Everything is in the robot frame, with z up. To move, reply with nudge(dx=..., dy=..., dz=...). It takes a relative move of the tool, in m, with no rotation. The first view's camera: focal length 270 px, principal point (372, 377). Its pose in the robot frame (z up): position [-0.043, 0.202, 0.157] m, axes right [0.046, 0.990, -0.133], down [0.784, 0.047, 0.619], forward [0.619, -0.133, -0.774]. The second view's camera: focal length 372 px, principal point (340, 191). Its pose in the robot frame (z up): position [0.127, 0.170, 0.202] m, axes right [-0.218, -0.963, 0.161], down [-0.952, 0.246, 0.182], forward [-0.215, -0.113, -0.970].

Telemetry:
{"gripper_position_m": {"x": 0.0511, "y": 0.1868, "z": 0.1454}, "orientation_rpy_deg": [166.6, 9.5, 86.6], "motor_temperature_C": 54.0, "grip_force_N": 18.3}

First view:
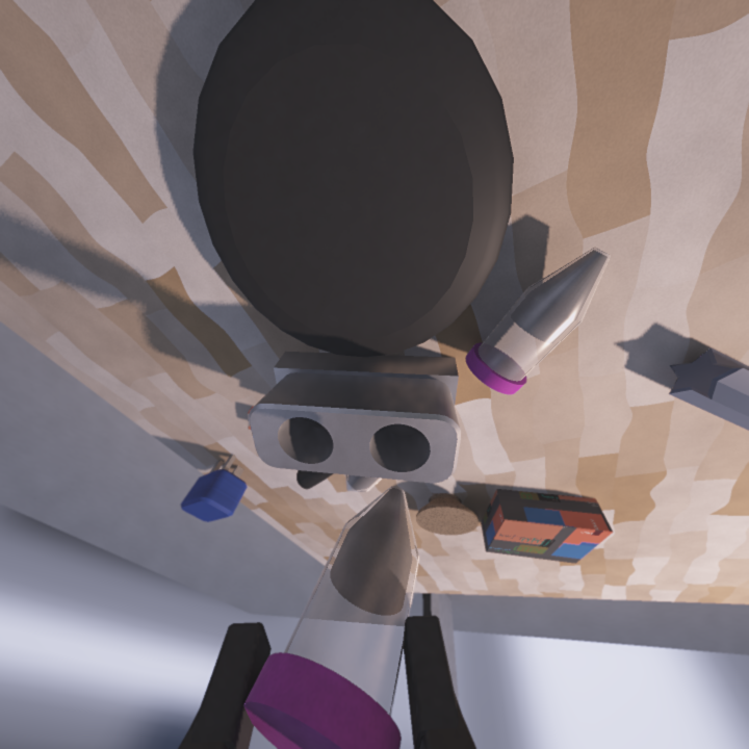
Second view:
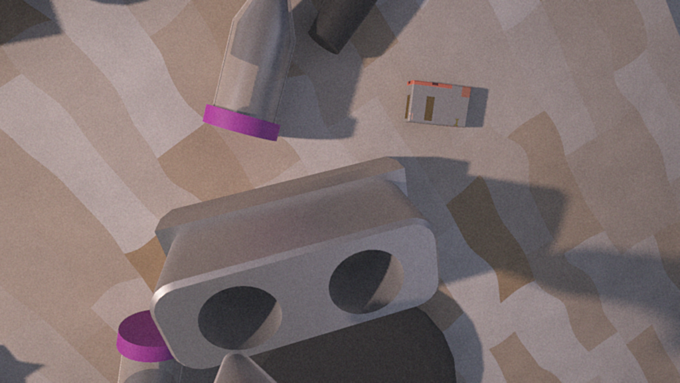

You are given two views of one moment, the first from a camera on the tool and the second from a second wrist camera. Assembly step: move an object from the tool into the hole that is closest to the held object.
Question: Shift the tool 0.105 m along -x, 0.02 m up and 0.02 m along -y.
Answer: nudge(dx=-0.1050, dy=-0.0200, dz=0.0200)

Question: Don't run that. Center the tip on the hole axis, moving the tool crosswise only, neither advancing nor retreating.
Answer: nudge(dx=-0.0041, dy=0.0000, dz=-0.0010)
